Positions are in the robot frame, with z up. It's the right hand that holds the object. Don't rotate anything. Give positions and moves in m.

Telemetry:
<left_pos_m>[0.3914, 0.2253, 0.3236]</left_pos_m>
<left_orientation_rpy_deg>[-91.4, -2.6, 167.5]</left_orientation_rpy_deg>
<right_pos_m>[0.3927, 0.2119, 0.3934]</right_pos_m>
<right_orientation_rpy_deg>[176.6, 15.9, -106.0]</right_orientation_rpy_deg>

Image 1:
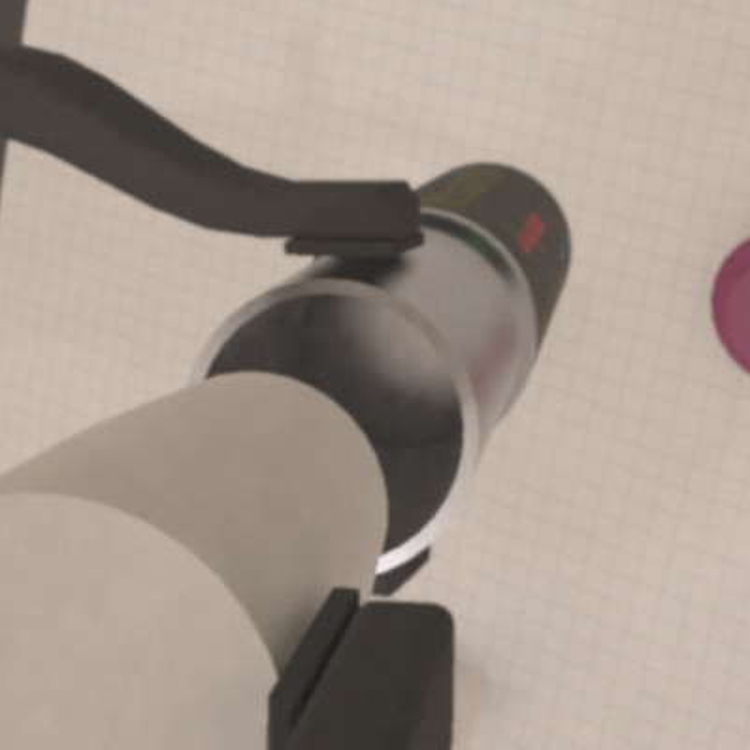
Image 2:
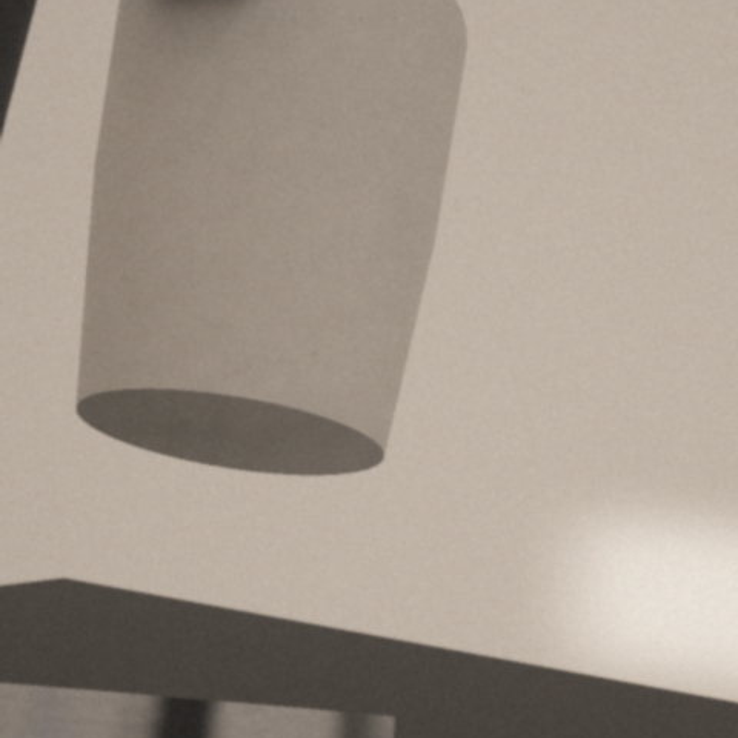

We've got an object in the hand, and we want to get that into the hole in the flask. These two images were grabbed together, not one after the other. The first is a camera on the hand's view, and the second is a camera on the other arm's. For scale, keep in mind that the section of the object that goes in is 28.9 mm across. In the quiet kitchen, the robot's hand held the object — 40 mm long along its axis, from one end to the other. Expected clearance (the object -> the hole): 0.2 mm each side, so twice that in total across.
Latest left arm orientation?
[-91.4, -2.6, 167.5]
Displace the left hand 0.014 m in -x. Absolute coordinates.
[0.3774, 0.2253, 0.3236]
